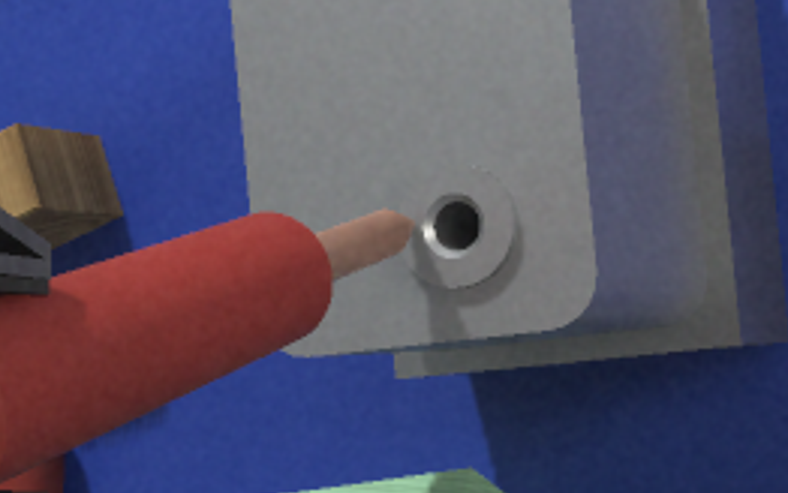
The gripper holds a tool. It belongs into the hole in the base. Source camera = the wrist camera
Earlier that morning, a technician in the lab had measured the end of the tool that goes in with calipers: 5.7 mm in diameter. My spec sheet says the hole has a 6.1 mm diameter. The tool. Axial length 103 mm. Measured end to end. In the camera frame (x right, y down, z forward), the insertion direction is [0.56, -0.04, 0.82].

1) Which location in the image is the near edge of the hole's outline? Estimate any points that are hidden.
(476, 228)
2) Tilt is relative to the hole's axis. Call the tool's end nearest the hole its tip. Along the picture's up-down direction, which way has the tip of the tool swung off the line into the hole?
Upward
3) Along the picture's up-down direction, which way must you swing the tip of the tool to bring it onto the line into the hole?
Downward
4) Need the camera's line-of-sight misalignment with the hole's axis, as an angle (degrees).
23
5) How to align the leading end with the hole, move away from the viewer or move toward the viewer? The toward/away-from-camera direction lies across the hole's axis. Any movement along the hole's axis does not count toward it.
toward
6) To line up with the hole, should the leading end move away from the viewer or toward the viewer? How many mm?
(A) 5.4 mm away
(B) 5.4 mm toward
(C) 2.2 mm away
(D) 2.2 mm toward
B
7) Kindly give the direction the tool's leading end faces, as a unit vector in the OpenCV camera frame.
[0.51, -0.23, 0.83]
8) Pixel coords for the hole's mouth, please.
(453, 226)
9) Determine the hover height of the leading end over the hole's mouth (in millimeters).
0.2
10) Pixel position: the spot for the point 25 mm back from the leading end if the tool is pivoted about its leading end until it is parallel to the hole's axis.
(320, 213)
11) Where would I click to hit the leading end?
(412, 222)
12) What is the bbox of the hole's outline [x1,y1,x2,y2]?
[430, 201, 477, 250]
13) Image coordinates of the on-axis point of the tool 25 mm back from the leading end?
(332, 254)
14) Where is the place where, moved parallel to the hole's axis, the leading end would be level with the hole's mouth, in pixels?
(412, 222)
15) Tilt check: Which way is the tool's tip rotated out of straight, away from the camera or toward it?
The tip is rotated 4° away from the camera.
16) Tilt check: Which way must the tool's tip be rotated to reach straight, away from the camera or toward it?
The tip must be rotated 4° toward the camera.
